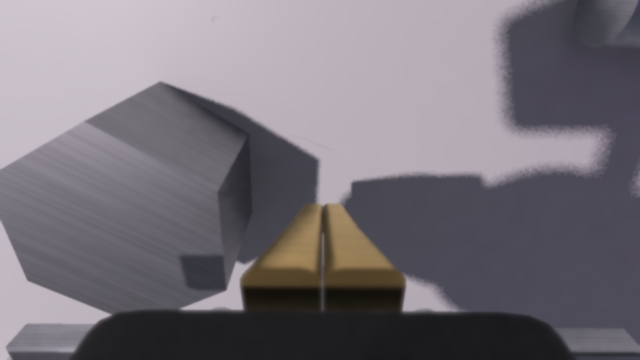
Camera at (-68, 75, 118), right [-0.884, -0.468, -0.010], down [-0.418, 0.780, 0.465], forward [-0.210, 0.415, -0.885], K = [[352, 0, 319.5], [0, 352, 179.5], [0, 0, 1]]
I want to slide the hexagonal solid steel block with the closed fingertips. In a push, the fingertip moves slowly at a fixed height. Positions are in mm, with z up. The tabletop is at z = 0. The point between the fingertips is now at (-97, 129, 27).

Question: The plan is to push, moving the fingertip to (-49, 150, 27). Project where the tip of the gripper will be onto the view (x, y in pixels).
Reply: (152, 208)

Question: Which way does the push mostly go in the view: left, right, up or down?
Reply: left

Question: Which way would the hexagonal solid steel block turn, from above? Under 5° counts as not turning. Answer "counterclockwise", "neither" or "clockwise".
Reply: neither

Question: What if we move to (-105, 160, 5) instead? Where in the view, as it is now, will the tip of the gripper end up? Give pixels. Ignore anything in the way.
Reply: (304, 252)
